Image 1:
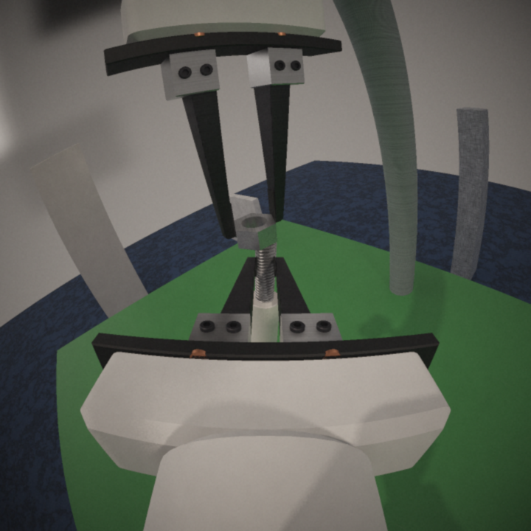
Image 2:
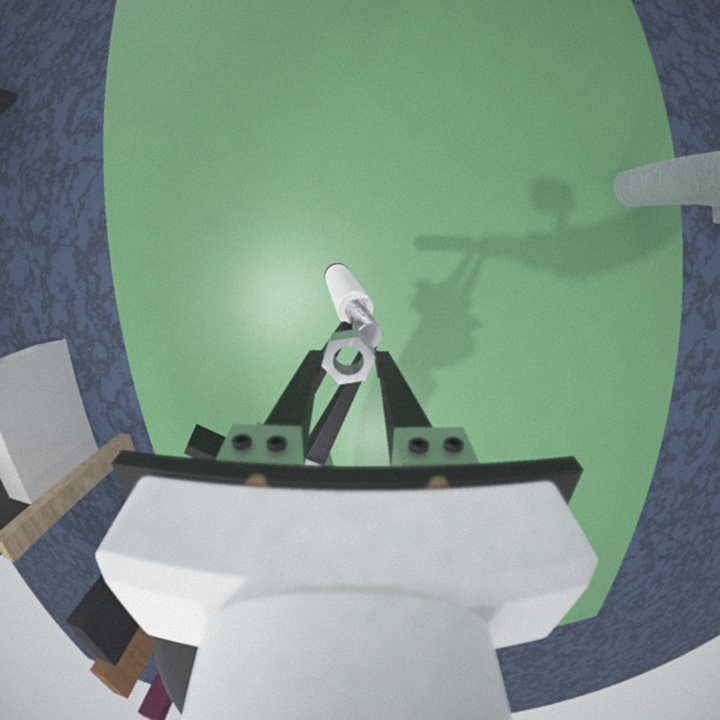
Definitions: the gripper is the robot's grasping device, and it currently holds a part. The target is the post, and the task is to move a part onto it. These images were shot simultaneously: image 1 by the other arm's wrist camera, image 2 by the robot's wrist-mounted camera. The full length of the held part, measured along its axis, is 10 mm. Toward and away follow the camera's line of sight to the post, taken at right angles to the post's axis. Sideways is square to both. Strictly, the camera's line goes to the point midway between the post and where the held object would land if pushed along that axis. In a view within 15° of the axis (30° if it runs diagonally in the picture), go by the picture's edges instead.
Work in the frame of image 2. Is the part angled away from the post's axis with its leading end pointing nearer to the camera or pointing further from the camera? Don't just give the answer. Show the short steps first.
Leading end at [348, 351]
10 mm back along its center line: [348, 361]
If it were straight, that would be at [351, 361]
The difference has a component of 1.2 px nearer to the camera
At about 2.26 px/mm, that's 1.2 / 2.26 = 0.5 mm
Its back end leans asin(0.5 / 10) = 3° that way, so its leading end points further from the camera
So: Further
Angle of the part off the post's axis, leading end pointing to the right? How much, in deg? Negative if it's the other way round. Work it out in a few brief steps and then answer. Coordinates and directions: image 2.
Leading end at [348, 351]
10 mm back along its center line: [348, 361]
If it were straight, that would be at [351, 361]
The difference has a component of 3.1 px to the left
At about 2.49 px/mm, that's 3.1 / 2.49 = 1.2 mm
Its back end leans asin(1.2 / 10) = 7° that way, so its leading end points to the right
So: 7
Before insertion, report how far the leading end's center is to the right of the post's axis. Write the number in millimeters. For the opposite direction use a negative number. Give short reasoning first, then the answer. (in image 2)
Leading end at [348, 351], post at [369, 336]
Gap along the axis ≈ 1.6 mm
Pushed straight on, it lands at [348, 350]
Its miss has a component of 25.4 px to the left
Scale that way ≈ 2.33 px/mm
Offset = 25.4 / 2.33 = 10.9 mm
So: -10.9
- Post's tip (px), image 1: [266, 234]
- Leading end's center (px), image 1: [256, 239]
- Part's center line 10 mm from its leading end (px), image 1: [254, 222]
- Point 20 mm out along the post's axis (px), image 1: [267, 199]
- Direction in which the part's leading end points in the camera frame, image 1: [0.09, 0.81, 0.58]
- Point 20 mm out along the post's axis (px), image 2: [379, 354]
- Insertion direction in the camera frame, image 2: [-0.16, -0.40, 0.90]
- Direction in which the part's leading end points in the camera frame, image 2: [-0.02, -0.40, 0.92]
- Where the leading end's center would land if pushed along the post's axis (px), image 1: [256, 242]
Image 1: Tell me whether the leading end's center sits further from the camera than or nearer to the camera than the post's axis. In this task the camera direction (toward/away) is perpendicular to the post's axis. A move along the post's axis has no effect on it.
Nearer
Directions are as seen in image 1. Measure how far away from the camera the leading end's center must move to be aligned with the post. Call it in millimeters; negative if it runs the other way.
9.8
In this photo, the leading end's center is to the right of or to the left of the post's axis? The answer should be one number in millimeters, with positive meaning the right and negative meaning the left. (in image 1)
-5.1
